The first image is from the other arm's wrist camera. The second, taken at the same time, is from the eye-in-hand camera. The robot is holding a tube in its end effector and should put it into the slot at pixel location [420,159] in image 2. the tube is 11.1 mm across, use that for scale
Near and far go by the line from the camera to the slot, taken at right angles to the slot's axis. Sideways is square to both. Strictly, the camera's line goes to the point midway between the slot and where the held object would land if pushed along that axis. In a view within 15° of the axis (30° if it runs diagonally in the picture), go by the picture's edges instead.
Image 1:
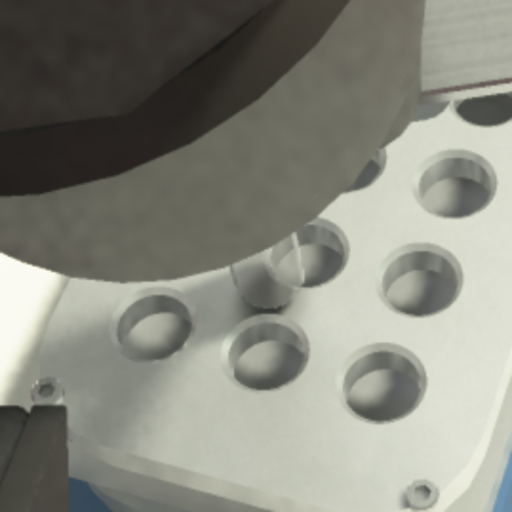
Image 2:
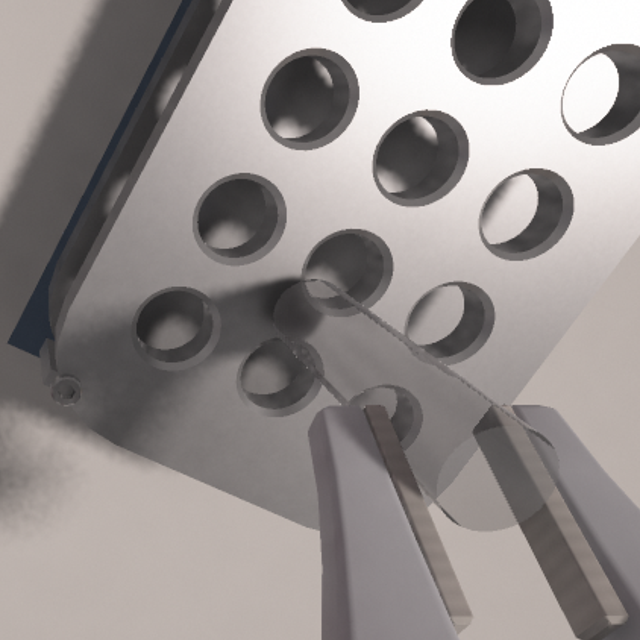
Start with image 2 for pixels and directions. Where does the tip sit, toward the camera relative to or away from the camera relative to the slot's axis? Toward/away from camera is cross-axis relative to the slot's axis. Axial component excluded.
Toward
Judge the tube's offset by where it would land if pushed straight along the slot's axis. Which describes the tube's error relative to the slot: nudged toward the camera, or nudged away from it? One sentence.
It's nudged toward the camera.
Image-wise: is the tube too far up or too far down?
Too far down
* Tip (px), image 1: [270, 280]
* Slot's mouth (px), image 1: [345, 159]
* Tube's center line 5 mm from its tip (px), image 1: [265, 263]
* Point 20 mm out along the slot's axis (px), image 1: [331, 84]
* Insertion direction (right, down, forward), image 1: [0.11, 0.60, 0.79]
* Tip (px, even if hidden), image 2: [307, 312]
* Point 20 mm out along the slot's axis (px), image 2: [506, 182]
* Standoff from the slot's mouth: 2.1 mm
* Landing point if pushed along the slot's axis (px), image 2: [302, 308]
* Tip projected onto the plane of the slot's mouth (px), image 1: [271, 287]
